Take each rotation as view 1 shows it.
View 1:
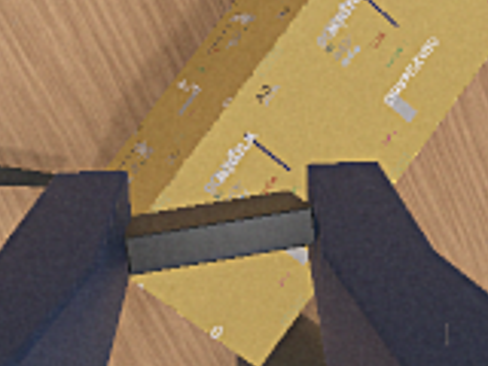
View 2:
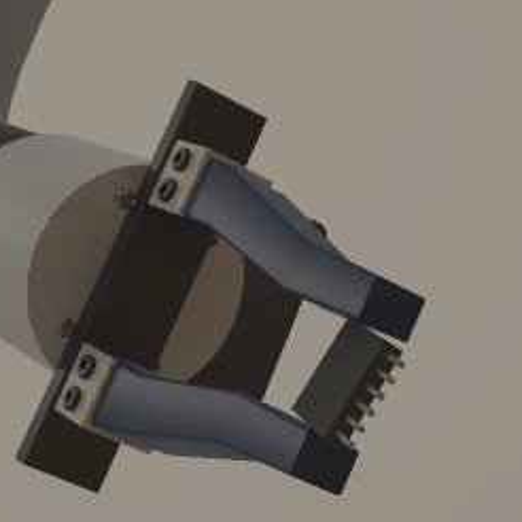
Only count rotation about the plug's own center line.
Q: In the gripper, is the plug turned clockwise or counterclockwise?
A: Counterclockwise

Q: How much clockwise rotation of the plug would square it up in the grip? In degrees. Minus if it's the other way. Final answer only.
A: 7
